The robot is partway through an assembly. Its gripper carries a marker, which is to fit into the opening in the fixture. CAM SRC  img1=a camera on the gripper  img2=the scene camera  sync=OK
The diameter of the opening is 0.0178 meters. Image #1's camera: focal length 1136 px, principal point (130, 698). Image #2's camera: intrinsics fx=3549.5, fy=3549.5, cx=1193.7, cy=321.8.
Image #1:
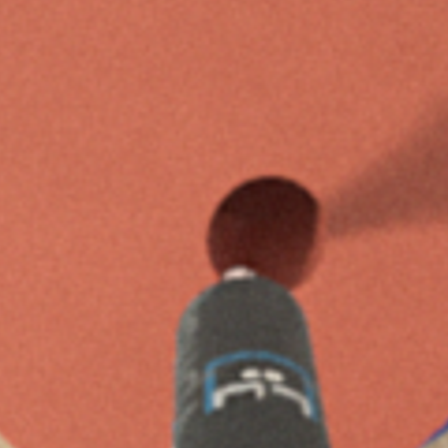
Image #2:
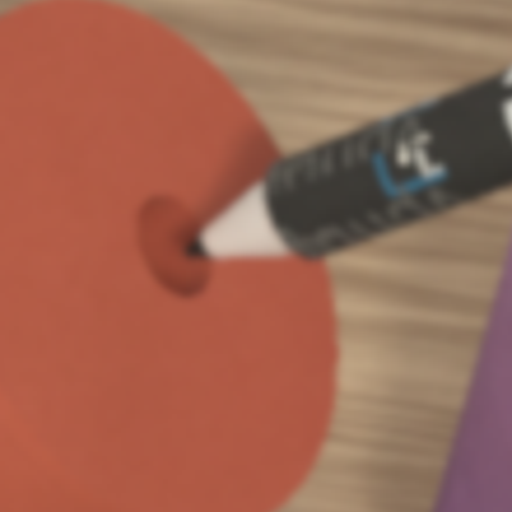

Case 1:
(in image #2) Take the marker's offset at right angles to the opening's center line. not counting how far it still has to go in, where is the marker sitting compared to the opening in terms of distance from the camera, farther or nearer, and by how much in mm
nearer, 4.9 mm
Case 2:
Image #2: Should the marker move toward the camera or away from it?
away
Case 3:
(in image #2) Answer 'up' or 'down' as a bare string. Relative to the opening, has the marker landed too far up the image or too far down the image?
down
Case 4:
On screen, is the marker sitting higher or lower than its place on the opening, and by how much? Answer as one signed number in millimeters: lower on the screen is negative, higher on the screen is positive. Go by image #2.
-1.8 mm
